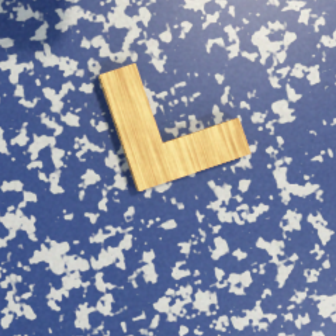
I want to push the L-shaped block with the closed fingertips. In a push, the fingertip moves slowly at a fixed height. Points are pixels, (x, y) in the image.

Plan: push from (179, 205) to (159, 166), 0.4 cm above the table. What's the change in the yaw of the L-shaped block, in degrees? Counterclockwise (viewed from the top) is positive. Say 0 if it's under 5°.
-13
